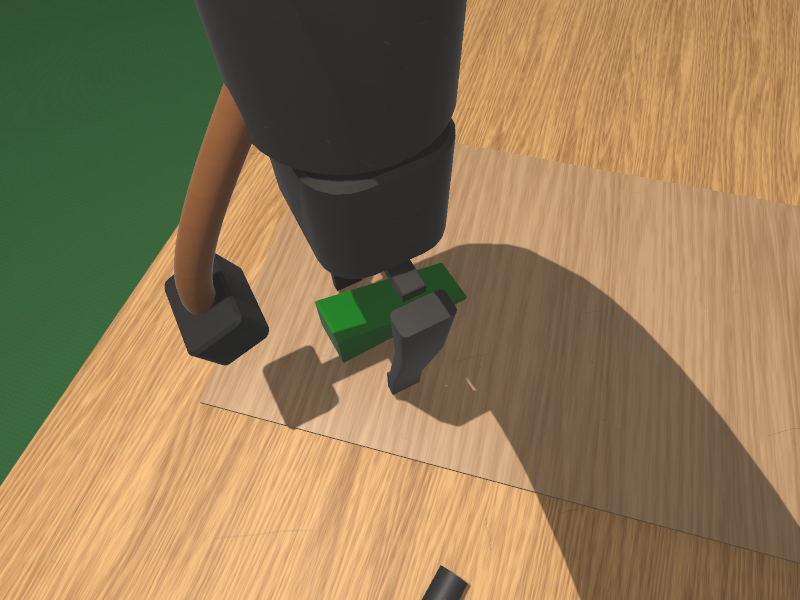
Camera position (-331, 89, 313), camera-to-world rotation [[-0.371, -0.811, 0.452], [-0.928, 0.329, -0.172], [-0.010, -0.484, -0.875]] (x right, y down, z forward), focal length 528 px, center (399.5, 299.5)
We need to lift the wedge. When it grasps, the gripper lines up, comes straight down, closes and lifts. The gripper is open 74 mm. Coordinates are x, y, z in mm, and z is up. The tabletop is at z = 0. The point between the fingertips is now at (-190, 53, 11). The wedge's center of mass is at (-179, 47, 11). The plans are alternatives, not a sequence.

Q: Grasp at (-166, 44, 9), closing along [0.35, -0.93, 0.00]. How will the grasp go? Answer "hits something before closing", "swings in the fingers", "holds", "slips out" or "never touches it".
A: hits something before closing

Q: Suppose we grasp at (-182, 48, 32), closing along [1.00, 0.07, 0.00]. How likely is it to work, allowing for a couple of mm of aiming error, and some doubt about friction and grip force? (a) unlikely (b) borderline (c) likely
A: a

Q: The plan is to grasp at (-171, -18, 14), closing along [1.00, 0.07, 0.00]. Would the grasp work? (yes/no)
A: no

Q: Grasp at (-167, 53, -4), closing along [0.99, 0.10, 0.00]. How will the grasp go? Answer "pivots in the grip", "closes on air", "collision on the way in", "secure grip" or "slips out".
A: collision on the way in
